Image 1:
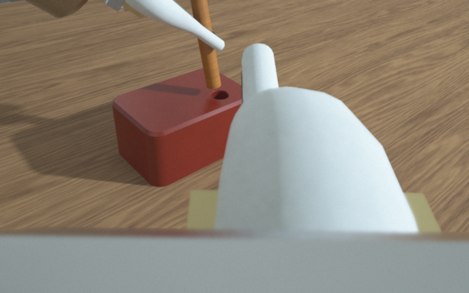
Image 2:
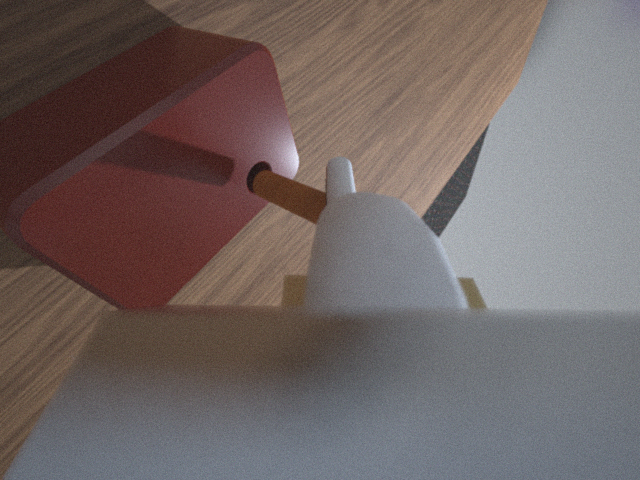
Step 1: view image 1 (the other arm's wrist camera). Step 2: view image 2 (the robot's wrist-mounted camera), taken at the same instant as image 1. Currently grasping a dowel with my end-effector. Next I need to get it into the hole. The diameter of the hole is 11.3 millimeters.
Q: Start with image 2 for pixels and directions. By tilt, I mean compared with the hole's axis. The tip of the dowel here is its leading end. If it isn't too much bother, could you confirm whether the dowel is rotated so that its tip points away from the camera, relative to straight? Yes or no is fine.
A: Yes
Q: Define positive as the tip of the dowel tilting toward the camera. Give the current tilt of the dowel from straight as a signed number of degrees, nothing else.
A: -12
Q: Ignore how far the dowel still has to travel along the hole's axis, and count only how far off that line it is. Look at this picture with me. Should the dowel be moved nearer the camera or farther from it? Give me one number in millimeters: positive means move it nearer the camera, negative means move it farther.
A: -3.7 mm
